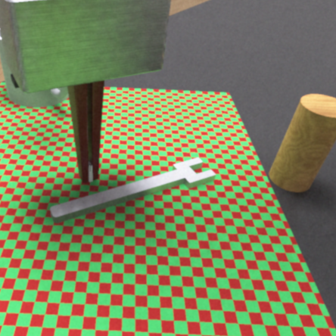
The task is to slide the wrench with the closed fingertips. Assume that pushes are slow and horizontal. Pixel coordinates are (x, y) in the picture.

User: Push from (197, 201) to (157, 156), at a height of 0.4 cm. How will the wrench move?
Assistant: It slides, and turns counterclockwise by about 35° (seen from above).
